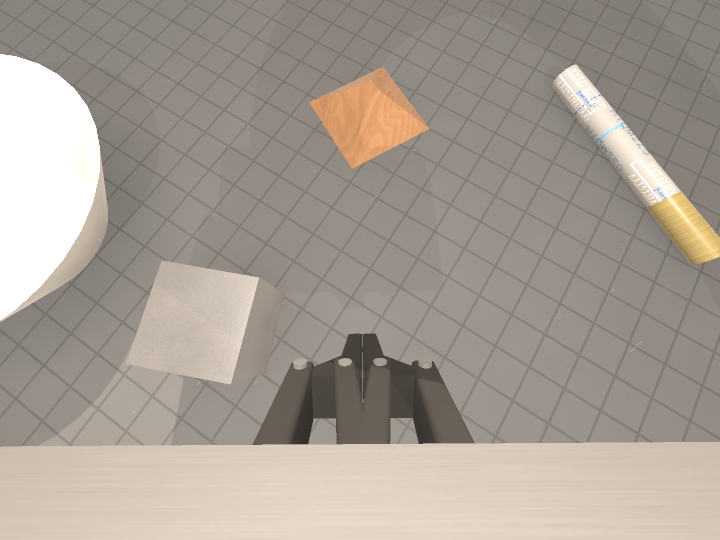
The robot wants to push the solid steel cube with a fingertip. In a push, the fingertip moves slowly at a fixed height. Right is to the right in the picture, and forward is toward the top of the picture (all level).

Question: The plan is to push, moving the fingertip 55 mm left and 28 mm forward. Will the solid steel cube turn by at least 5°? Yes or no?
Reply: Yes
